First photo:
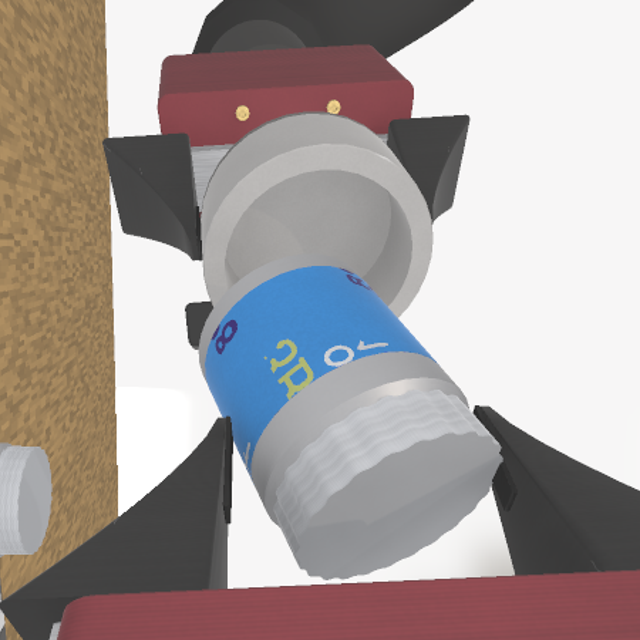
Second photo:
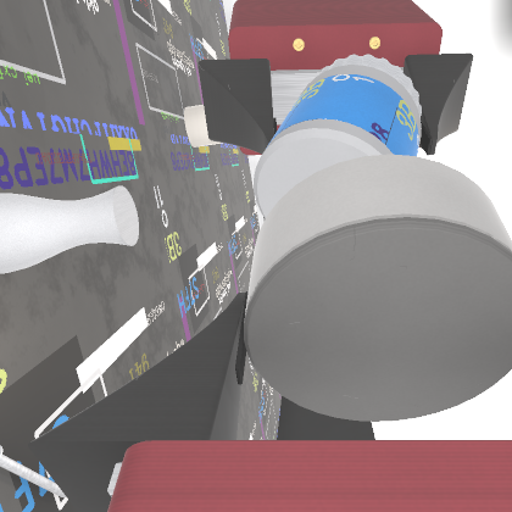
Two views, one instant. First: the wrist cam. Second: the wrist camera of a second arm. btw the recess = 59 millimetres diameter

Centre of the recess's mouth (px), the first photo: (319, 266)
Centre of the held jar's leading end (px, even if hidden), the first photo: (284, 333)
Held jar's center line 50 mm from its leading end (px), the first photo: (369, 464)
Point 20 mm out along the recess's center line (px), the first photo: (331, 301)
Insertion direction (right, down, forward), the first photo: [-0.12, -0.70, 0.70]
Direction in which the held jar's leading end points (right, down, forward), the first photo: [-0.38, -0.69, 0.61]
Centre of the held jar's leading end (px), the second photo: (325, 204)
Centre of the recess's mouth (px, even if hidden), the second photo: (376, 267)
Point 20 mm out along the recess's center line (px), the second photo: (370, 227)
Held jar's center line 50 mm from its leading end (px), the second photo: (355, 131)
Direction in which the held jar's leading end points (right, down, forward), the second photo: [-0.26, 0.70, -0.66]
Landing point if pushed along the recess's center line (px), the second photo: (327, 256)
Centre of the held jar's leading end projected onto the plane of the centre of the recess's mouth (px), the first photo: (273, 282)
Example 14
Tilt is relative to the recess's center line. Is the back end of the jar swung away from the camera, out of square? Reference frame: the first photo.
Yes
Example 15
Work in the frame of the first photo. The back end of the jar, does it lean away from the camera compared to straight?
Yes
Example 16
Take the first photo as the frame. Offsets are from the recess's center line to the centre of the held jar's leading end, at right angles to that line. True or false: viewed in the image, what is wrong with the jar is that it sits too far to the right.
False
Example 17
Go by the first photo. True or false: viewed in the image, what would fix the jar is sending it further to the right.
True
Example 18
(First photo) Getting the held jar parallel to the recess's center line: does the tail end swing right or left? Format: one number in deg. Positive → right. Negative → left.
-14
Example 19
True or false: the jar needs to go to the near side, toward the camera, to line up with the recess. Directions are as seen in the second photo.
False
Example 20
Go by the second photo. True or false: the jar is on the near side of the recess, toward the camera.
True
